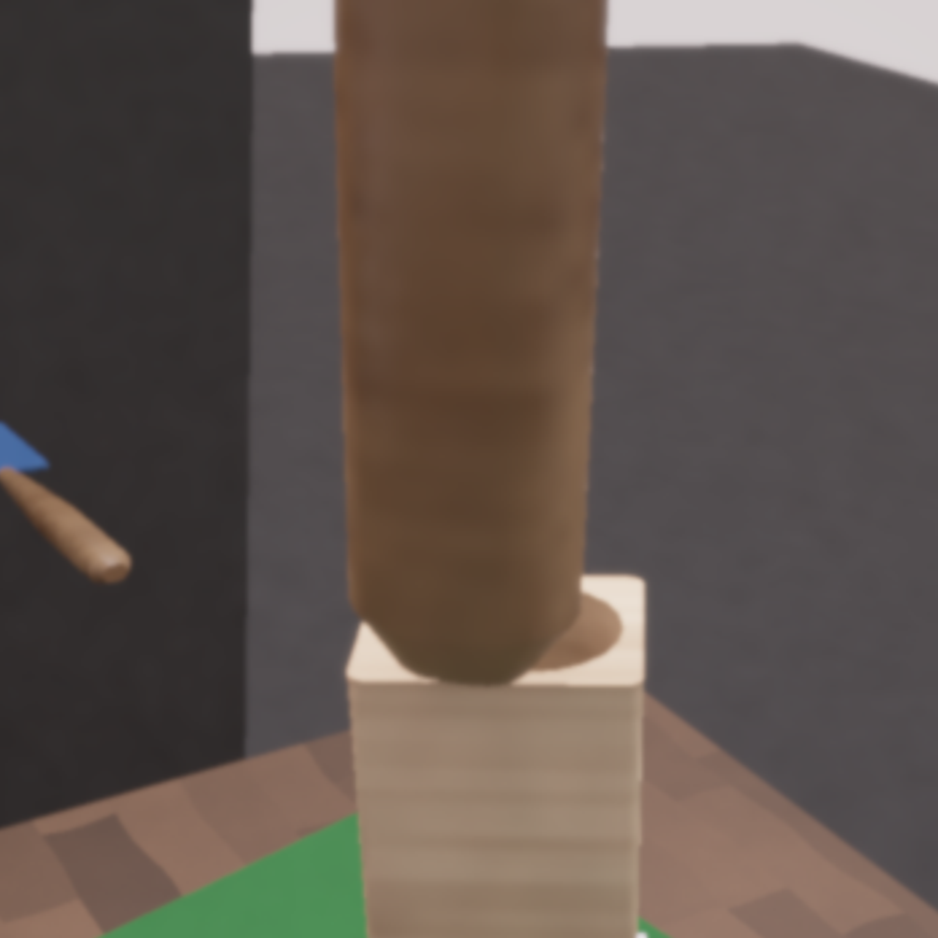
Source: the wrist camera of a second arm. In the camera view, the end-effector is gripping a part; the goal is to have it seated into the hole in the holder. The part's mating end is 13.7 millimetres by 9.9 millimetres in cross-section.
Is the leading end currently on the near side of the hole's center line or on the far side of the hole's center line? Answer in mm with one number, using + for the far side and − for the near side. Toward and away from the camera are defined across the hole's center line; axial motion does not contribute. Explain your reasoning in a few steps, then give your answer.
Leading end at (465, 658), hole at (502, 625)
Gap along the axis ≈ 3.8 mm
Pushed straight in, it lands at (467, 713)
Its miss has a component of 86.1 px to the near side
Scale that way ≈ 7.82 px/mm
Offset = 86.1 / 7.82 = 11.0 mm
=> -11.0

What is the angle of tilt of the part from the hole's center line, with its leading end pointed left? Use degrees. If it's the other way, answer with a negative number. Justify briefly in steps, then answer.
Leading end at (465, 658)
30 mm back along its center line: (470, 149)
If it were straight, that would be at (446, 149)
The difference has a component of 23.4 px right
At about 19.57 px/mm, that's 23.4 / 19.57 = 1.2 mm
Its tail end leans asin(1.2 / 30) = 2° that way, so its leading end points left
=> 2

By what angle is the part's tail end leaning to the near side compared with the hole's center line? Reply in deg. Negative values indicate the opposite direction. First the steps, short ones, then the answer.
If it were straight, the part would be seen about 60° from end-on
It's seen about 60° from end-on
Its tail end leans 60 - 60 = 0°
=> 0

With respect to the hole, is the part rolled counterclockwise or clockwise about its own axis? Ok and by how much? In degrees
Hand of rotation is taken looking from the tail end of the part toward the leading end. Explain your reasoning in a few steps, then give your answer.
Across its leading end, its midline runs from (399, 649) to (531, 667)
Matched to the hole, that would run from (397, 655) to (533, 662)
So it's rolled about 9° clockwise
=> clockwise, 9°

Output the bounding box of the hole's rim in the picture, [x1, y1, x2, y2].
[382, 583, 622, 672]

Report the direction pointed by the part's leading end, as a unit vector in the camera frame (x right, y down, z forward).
[-0.04, 0.89, 0.46]

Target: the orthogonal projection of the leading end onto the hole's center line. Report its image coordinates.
(501, 574)
